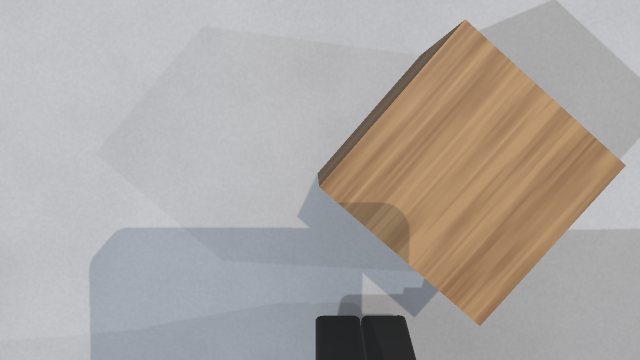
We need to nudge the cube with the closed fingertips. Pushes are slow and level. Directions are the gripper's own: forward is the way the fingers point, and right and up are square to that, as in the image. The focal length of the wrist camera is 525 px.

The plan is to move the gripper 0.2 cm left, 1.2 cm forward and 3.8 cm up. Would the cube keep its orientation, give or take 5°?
No
